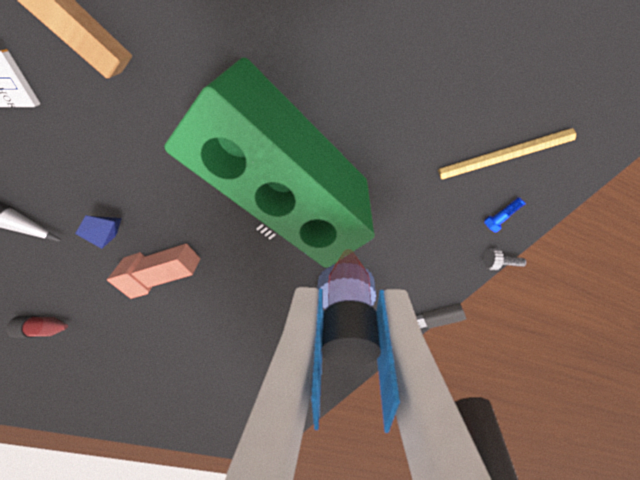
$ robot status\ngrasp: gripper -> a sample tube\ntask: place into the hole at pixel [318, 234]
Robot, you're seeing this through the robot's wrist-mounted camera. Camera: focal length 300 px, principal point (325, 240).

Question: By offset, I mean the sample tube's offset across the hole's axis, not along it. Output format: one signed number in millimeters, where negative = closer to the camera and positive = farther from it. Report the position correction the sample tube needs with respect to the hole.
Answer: -2.9

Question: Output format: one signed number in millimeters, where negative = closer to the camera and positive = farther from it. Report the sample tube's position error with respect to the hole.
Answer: 2.9

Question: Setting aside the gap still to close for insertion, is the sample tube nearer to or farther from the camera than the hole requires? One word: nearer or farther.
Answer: farther

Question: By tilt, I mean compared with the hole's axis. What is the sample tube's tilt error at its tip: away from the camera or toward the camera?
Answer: The tip is off by 2° toward the camera.

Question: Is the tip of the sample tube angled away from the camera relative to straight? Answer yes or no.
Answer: no

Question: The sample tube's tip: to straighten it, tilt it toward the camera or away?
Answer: Away, by 2°.

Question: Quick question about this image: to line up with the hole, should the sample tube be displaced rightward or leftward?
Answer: It should be displaced leftward.

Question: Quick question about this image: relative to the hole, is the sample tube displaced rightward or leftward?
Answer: It's displaced rightward.

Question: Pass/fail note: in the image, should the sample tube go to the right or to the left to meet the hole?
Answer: To the left
